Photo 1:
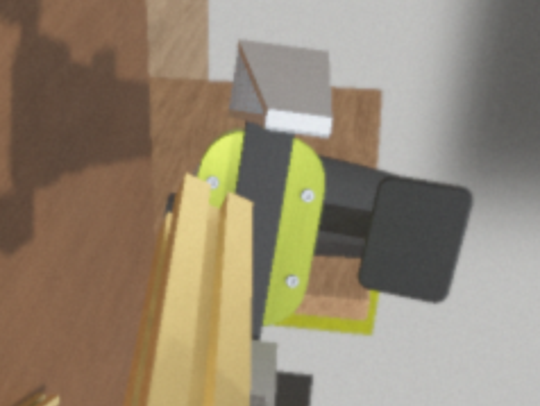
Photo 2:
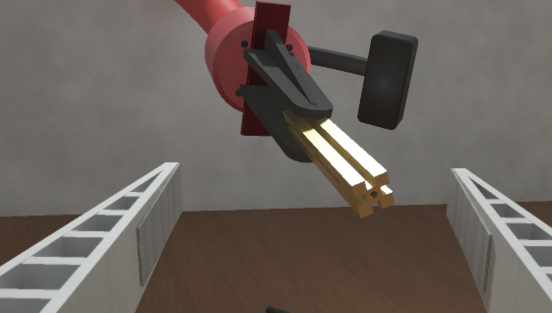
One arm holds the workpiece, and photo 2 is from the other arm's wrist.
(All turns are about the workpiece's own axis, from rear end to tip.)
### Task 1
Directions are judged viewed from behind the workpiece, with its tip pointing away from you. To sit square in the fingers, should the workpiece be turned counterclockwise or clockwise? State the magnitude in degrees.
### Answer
24 deg counterclockwise
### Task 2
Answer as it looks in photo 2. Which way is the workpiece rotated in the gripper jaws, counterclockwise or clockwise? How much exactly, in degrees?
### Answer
24 deg counterclockwise
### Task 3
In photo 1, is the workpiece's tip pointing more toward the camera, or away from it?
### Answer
away
